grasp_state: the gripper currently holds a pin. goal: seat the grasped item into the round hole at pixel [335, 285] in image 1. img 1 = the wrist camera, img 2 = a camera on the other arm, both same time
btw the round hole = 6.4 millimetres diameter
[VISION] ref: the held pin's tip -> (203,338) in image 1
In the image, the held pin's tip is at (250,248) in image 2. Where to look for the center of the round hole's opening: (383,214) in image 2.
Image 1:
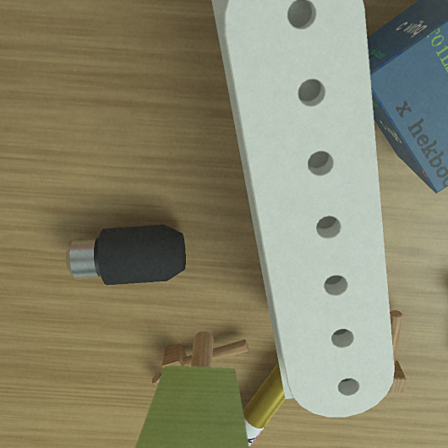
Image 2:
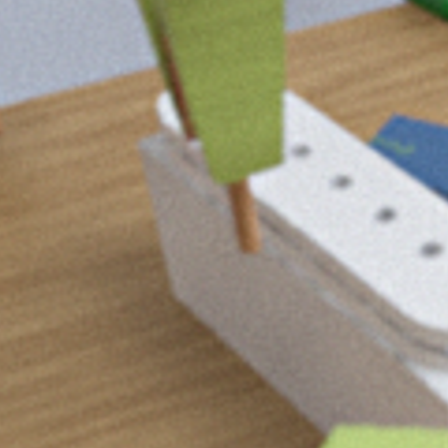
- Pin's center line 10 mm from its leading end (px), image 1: (201,362)
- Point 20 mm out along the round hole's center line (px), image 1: (350,327)
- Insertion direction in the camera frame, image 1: [0.02, -0.39, 0.92]
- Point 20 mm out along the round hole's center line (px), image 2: (376,142)
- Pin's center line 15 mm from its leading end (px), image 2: (240,191)
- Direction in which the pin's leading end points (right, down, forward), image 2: [0.03, 0.70, 0.72]
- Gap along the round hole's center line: 11 mm
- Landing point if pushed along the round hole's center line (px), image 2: (258,288)
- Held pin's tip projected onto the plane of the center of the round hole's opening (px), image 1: (205,315)

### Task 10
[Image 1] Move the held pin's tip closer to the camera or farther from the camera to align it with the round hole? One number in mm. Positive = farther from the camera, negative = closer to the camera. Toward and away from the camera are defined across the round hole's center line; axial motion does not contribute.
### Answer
-5

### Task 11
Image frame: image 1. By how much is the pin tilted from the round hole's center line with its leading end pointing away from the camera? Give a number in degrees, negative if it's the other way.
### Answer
0

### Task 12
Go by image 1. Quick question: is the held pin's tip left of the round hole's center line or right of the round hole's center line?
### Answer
Left

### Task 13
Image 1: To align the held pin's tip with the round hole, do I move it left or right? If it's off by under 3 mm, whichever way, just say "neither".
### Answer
Right
